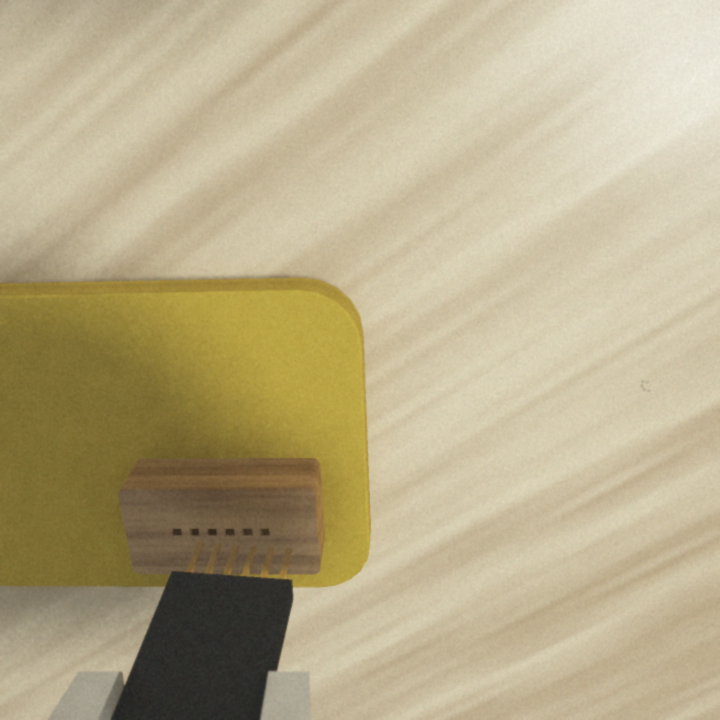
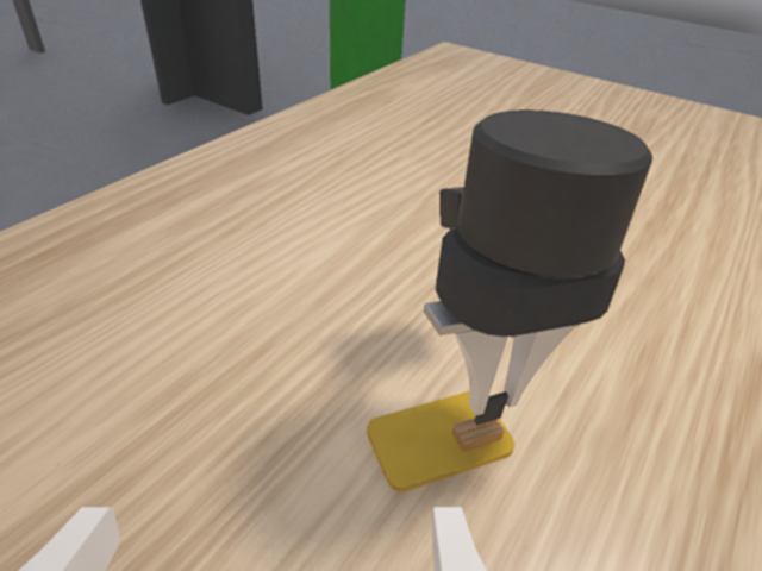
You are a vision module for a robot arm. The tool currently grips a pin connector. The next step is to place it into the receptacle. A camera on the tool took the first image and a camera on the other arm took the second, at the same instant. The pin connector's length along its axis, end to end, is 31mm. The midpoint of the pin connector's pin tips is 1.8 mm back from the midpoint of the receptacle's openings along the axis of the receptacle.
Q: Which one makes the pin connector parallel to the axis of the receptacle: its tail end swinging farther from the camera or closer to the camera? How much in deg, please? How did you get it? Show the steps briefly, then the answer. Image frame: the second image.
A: Leading end at (485, 425)
30 mm back along its center line: (494, 398)
If it were straight, that would be at (494, 393)
The difference has a component of 4.3 px closer to the camera
At about 1.33 px/mm, that's 4.3 / 1.33 = 3.2 mm
Its tail end leans asin(3.2 / 30) = 6° that way, so its leading end points farther from the camera
So: Farther, 6 deg
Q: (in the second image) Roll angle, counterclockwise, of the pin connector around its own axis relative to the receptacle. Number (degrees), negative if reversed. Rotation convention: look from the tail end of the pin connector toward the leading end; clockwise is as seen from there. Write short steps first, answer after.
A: Across its leading end, its midline runs from (475, 428) to (495, 422)
Matched to the receptacle, that would run from (475, 429) to (495, 422)
So it's rolled about 2° clockwise
So: -2
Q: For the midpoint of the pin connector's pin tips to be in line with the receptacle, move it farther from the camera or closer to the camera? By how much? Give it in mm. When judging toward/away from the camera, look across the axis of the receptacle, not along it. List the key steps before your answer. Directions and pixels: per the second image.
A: The second image: leading end at (485, 425), receptacle at (478, 427)
The first image: leading end at (244, 546), receptacle at (220, 532)
Let g be the gap along the axis, d the offset away from the second image's camera, and s the offset to the right in the second image
s ≈ 3.4 mm
In the second image it looks 2.4 mm out along the axis: 0.62 g + 0.78 d - 0.01 s = 2.4
In the first image it looks 0.9 mm out along the axis: 0.63 g - 0.73 d + 0.27 s = 0.9
Solving: g = 1.9 mm, d = 1.6 mm
So: Closer, 1.6 mm
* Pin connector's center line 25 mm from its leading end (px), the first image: (195, 701)
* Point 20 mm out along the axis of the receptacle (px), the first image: (186, 636)
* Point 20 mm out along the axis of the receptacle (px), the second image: (484, 406)
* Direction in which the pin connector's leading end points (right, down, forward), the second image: [-0.03, 0.69, 0.72]
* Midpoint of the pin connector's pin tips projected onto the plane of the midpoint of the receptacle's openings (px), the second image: (485, 427)
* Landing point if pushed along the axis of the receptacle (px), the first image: (247, 538)
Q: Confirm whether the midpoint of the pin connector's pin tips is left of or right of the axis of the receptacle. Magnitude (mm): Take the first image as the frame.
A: Right, 3.8 mm
